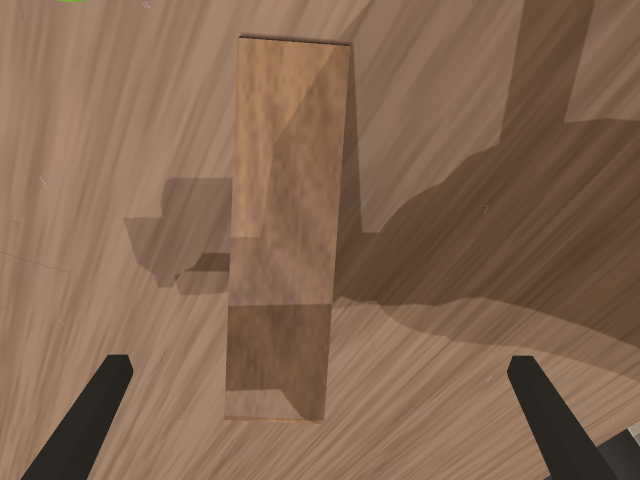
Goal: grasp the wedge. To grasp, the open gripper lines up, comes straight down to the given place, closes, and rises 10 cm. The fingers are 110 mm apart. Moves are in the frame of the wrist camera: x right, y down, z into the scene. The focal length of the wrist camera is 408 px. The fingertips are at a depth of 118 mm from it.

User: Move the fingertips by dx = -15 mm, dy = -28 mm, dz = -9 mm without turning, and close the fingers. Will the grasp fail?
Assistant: No

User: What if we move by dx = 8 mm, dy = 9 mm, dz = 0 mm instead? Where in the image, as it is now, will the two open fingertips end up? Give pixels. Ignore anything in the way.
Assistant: [157, 393] and [536, 394]

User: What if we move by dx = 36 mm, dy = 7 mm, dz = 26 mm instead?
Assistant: [266, 359] and [577, 360]

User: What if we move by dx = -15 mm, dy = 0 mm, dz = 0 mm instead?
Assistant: [80, 362] and [459, 363]
